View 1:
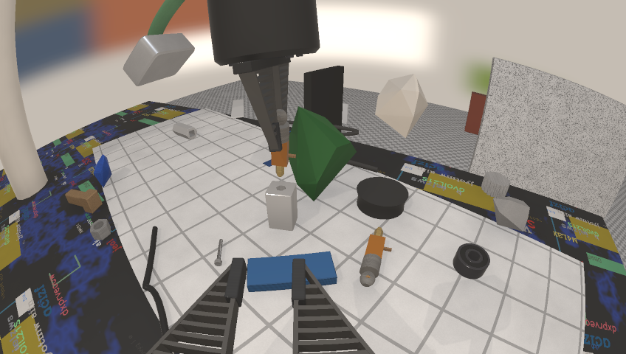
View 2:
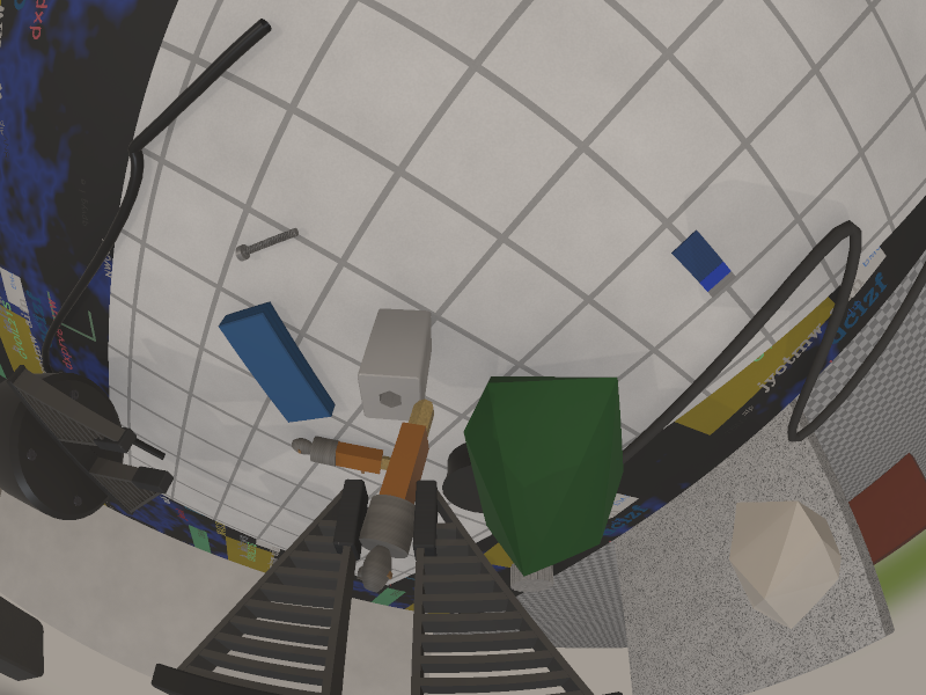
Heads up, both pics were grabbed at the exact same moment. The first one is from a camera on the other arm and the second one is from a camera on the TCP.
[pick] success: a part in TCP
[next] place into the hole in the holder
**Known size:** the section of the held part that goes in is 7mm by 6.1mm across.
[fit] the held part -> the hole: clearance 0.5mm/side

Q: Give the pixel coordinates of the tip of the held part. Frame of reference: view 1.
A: (280, 175)
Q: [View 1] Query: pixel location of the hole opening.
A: (280, 188)
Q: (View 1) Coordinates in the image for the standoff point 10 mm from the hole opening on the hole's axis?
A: (280, 177)
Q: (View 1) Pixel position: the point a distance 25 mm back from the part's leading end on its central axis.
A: (280, 149)
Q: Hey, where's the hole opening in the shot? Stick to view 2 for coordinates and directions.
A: (390, 399)
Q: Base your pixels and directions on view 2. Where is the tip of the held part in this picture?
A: (426, 403)
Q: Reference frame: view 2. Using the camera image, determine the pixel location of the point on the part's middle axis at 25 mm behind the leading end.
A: (404, 474)
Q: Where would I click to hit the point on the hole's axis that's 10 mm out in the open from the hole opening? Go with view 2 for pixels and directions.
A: (385, 423)
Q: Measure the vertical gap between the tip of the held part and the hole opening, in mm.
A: 4.2
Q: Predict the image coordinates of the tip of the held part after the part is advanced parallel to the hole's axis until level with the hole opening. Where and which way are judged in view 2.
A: (427, 393)
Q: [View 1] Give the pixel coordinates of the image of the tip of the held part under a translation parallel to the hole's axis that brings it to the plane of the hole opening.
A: (280, 179)
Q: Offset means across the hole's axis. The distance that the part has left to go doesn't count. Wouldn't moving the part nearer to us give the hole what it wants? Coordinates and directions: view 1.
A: Yes
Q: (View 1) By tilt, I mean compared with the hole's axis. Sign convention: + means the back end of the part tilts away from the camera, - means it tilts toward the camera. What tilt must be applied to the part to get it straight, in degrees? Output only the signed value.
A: +9
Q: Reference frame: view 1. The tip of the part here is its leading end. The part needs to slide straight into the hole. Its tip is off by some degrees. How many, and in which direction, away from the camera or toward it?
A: 9 degrees, away from the camera.
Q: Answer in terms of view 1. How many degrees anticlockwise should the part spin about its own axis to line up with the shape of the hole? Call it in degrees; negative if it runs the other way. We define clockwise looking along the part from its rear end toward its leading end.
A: -2
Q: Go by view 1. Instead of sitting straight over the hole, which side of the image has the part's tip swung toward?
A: Left
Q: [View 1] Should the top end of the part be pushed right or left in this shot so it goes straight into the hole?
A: Left.
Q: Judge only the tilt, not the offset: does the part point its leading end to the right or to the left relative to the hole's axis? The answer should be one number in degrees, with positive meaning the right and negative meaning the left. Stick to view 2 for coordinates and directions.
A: 7
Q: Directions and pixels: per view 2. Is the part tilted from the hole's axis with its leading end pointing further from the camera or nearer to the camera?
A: nearer
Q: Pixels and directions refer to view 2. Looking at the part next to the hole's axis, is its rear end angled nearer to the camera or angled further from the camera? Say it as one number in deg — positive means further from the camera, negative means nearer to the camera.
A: 7
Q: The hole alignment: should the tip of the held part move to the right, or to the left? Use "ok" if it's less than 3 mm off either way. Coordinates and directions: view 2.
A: left
